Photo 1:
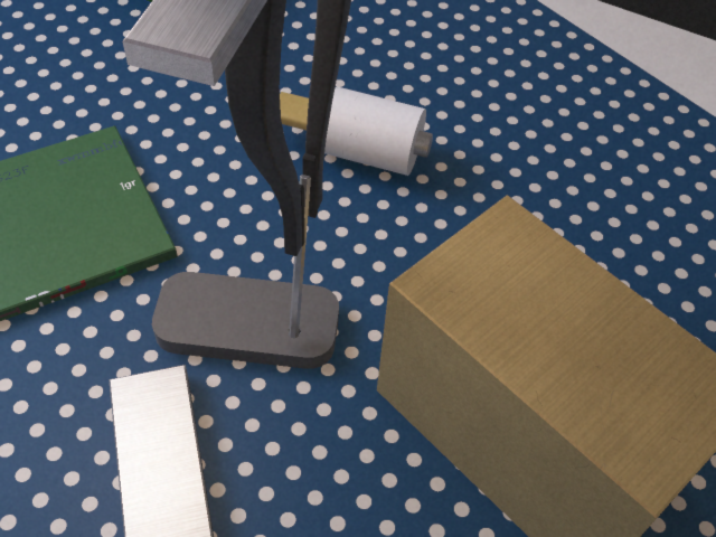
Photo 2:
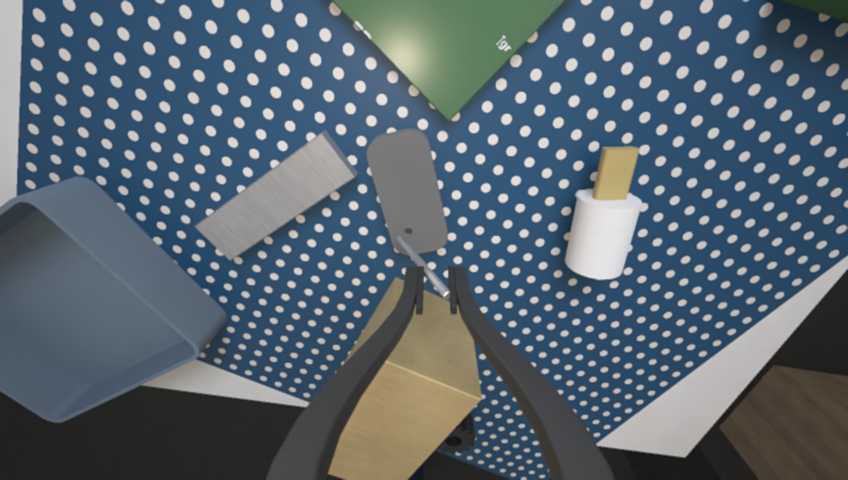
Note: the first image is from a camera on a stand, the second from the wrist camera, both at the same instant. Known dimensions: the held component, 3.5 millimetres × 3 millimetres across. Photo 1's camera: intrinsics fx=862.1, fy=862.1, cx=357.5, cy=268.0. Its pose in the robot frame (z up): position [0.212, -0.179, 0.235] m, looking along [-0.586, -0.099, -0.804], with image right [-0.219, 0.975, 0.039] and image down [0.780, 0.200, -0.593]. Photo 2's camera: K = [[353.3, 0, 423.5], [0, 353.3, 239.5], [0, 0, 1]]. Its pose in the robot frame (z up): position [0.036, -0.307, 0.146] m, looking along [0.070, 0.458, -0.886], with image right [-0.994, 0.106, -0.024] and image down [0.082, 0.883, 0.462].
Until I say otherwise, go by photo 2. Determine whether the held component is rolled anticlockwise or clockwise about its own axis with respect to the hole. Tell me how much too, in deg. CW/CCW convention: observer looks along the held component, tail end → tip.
Can't tell exactly from this view: somewhere between 14 degrees clockwise and 16 degrees anticlockwise. A closer look or another angle would help.
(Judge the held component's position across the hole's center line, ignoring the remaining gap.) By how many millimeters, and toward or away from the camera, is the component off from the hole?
2.2 mm away from the camera.
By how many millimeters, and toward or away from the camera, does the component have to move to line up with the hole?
2.2 mm toward the camera.
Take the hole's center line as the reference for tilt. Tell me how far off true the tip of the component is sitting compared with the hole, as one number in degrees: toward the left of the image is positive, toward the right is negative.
22°
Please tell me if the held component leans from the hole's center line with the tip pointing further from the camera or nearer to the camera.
Further
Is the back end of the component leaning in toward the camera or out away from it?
toward
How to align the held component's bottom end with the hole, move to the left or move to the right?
Right
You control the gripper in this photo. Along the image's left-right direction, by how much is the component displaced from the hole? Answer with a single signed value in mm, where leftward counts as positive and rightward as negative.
+4.4 mm
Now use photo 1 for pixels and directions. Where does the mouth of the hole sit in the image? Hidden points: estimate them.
[295, 330]
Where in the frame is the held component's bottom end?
[293, 335]
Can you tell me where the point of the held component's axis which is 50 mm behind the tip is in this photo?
[303, 205]
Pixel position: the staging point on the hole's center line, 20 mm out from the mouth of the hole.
[293, 298]
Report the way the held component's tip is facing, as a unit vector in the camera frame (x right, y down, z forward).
[-0.10, 0.86, 0.51]
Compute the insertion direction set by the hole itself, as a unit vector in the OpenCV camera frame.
[-0.04, 0.59, 0.80]
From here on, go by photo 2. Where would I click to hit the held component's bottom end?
[399, 237]
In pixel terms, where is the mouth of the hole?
[408, 231]
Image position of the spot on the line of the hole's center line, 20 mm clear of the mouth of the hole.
[405, 250]
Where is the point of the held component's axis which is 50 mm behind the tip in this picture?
[437, 283]
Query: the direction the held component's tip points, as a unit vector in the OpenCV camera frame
[-0.37, -0.37, 0.85]
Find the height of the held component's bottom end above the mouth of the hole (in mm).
4.3 mm
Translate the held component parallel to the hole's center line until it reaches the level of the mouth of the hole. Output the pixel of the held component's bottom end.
[399, 234]
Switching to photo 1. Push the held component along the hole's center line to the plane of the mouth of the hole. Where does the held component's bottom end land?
[293, 342]
